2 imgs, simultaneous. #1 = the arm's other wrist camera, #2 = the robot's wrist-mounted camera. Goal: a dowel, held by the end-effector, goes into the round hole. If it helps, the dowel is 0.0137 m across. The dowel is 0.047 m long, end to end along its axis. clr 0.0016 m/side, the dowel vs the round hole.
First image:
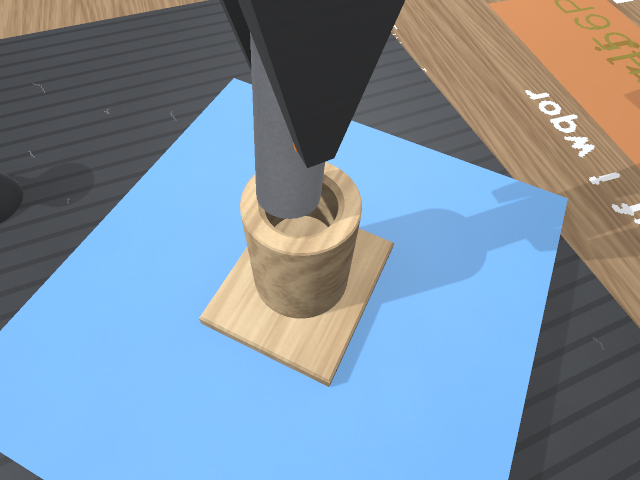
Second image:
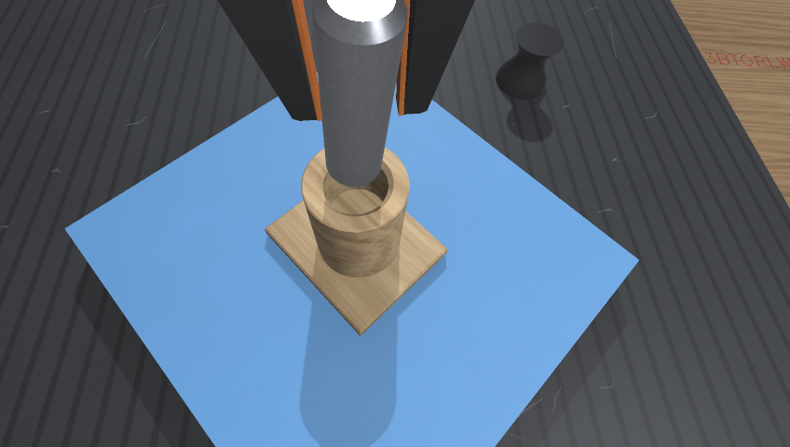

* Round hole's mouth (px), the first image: (301, 201)
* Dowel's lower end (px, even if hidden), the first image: (288, 200)
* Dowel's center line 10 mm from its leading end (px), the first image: (289, 166)
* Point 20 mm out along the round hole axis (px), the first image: (301, 136)
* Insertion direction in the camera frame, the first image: [-0.04, 0.52, 0.85]
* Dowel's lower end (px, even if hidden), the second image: (353, 166)
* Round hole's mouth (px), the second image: (355, 182)
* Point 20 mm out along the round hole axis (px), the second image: (352, 130)
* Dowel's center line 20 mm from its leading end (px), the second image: (355, 116)
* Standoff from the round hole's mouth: 2.5 mm
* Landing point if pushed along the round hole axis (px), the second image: (354, 171)
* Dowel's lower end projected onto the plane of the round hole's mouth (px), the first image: (288, 207)
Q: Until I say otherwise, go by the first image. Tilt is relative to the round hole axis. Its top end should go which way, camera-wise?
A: Toward the camera.
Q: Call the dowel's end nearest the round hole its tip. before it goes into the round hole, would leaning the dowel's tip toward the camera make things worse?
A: yes
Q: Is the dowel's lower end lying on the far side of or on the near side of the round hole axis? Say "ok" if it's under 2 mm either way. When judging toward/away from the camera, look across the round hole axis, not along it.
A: ok
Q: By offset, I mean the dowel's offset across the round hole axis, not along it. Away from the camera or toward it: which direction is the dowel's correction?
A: Away from the camera.
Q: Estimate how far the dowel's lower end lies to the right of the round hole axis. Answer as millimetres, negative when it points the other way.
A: -2.9
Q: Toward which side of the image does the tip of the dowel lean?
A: Left
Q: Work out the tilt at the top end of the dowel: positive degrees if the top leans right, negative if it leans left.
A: +3°
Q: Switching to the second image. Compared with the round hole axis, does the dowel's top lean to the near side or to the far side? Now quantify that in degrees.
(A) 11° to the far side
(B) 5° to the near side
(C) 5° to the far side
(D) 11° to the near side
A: B
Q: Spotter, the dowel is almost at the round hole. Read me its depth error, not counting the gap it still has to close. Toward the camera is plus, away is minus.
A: -3.2 mm
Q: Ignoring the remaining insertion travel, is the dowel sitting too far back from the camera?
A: Yes.
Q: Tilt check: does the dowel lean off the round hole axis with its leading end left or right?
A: Left
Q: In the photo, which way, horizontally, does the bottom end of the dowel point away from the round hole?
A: Left
